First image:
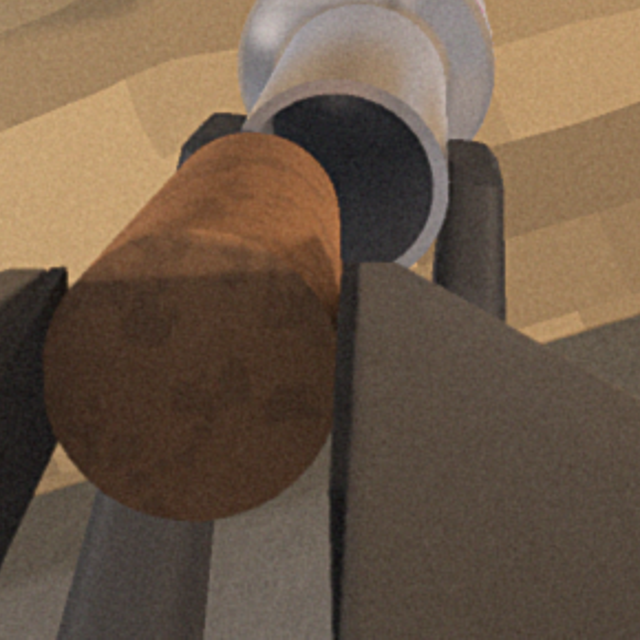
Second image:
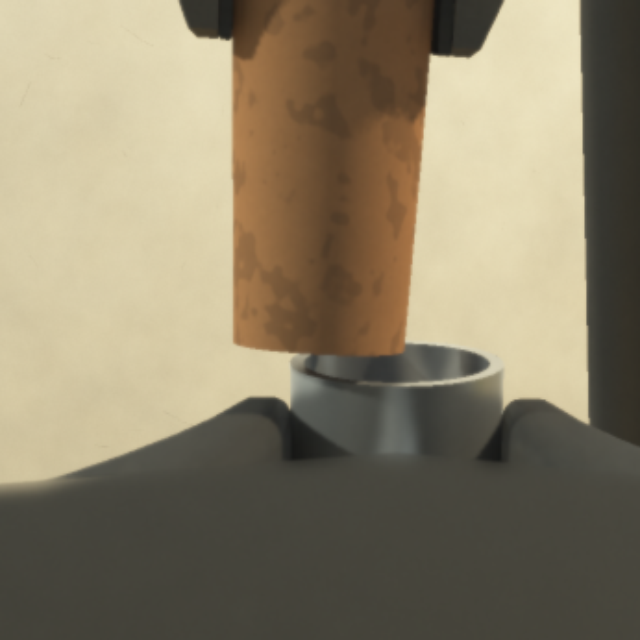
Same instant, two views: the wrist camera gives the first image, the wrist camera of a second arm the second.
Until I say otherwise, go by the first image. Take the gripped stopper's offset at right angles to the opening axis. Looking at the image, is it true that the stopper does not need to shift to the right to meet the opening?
No
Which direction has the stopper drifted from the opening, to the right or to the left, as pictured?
It has drifted to the left.
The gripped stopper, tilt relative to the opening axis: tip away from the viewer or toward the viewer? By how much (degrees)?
Away, 7°
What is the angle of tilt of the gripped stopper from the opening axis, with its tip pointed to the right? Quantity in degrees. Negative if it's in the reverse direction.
-1
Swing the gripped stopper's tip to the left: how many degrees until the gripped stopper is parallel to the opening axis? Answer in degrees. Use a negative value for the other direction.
-1
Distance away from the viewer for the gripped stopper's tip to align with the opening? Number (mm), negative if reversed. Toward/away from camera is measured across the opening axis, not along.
-6
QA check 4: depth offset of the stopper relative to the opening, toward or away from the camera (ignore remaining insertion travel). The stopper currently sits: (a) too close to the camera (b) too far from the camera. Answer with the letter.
b
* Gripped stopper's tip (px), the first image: (251, 219)
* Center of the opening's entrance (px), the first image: (336, 187)
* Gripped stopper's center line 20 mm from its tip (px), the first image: (228, 279)
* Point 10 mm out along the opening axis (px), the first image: (328, 221)
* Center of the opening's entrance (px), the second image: (397, 361)
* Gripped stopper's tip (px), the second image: (319, 346)
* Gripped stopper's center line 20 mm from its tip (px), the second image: (326, 169)
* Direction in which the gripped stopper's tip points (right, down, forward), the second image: [-0.06, 0.98, 0.19]
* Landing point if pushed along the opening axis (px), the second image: (319, 368)
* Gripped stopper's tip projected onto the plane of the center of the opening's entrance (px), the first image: (255, 210)
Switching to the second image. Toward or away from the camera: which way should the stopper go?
Away from the camera
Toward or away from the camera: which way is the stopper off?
Toward the camera
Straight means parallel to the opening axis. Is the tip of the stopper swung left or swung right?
It's swung left.
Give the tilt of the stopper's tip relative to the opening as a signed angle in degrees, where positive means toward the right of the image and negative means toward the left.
-3°
